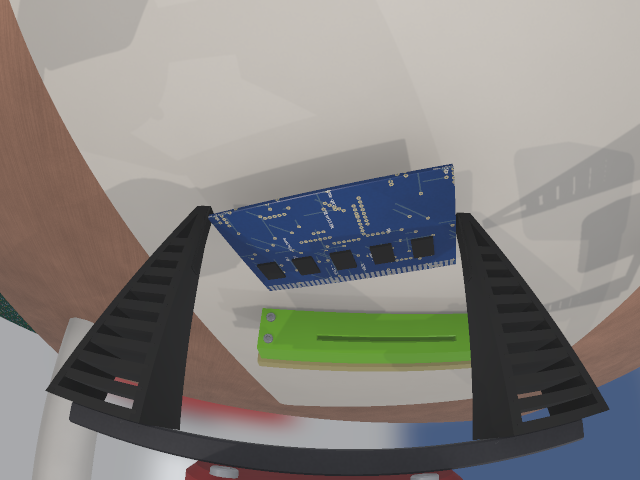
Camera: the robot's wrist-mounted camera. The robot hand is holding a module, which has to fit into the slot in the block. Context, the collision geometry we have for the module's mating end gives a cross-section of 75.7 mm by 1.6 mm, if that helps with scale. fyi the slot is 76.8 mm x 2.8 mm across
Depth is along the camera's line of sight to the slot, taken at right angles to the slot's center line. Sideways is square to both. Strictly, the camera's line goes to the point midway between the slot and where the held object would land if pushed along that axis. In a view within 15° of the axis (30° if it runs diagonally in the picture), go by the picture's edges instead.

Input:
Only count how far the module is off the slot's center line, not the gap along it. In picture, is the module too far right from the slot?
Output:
No
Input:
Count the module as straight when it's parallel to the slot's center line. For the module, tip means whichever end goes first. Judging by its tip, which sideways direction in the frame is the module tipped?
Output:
Right
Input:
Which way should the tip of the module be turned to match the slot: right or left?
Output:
Left
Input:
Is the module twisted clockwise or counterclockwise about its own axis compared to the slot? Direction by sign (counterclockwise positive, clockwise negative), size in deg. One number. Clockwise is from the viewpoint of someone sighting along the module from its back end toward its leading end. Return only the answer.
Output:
0
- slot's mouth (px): (389, 339)
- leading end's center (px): (358, 278)
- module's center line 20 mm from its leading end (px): (344, 248)
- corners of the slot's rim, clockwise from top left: (318, 334), (454, 335), (455, 340), (318, 339)
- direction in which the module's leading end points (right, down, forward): [0.31, 0.61, 0.72]
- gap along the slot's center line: 56 mm
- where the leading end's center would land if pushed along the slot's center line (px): (345, 334)
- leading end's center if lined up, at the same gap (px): (417, 285)
